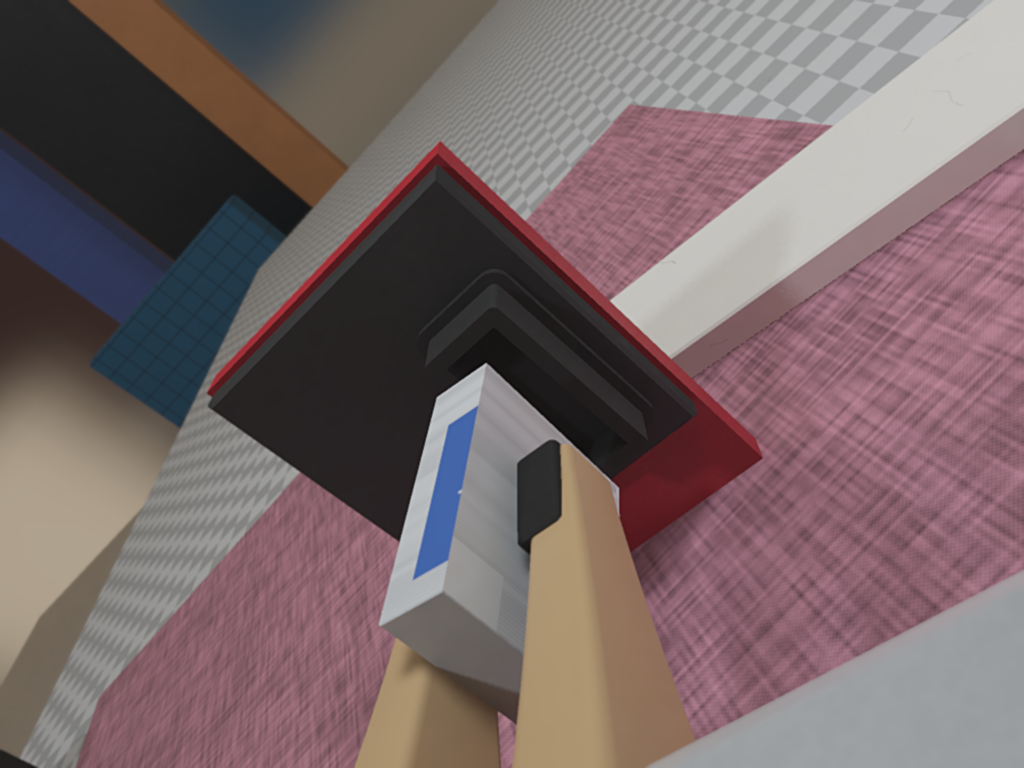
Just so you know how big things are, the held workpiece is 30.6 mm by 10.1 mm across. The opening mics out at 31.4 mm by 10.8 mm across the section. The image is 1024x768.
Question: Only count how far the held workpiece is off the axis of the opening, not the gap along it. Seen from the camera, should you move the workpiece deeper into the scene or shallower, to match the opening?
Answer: Deeper
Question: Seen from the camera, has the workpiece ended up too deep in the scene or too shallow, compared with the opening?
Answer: Too shallow
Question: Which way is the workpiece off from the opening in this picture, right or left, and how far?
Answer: Left, 2 mm
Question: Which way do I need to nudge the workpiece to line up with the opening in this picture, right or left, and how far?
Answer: Right, 2 mm
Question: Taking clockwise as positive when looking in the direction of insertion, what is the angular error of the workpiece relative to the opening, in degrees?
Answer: 3°
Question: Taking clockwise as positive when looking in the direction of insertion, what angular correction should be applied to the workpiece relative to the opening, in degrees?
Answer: -3°
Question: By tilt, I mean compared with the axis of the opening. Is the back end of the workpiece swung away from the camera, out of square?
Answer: Yes
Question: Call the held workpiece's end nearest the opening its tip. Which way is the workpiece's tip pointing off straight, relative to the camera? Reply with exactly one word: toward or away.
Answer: toward
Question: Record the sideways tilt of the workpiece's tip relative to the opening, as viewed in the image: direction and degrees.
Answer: Right, 5°
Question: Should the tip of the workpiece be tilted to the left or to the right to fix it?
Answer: The tip should be tilted to the left.
